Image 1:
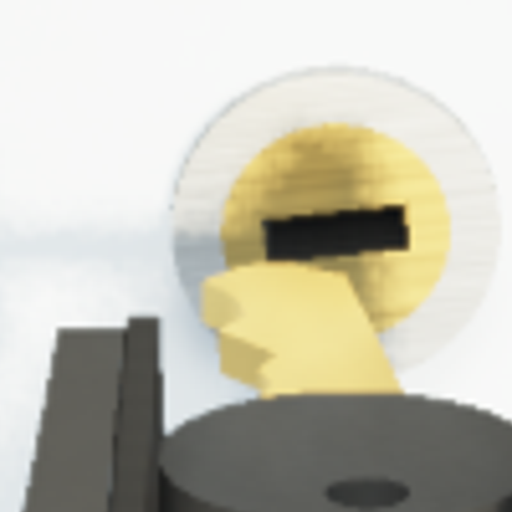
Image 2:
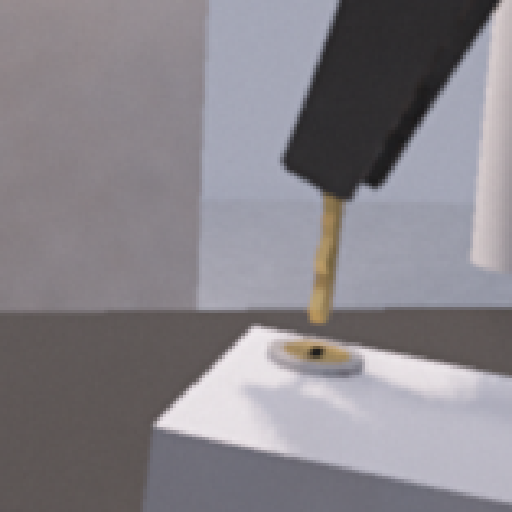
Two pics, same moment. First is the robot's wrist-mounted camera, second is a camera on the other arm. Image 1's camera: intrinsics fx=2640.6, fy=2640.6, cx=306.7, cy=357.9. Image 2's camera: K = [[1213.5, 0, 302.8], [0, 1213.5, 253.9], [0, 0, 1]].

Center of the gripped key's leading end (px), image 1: (267, 284)
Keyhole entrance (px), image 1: (336, 234)
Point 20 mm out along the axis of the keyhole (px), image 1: (339, 348)
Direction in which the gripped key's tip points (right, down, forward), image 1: [-0.13, -0.31, 0.94]
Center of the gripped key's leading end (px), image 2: (318, 321)
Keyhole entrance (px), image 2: (316, 352)
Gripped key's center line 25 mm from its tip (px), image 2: (333, 203)
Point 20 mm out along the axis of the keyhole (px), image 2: (330, 262)
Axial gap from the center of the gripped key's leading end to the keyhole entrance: 8 mm
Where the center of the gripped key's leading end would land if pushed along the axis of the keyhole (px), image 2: (312, 357)
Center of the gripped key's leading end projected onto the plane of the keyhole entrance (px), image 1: (268, 242)
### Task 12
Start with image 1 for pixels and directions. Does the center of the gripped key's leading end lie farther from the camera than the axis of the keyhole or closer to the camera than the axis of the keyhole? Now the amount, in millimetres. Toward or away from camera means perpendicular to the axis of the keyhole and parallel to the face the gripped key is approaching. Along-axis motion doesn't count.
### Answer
Farther, 1 mm
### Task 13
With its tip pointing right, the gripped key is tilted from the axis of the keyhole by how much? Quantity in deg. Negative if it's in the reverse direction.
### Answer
-7
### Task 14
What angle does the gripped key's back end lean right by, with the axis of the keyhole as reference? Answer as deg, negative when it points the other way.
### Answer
7
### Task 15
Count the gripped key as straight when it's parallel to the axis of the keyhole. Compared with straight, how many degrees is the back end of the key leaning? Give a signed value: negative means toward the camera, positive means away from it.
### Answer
-4°
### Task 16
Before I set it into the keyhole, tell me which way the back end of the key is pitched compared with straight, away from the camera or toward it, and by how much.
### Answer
Toward the camera by 4°
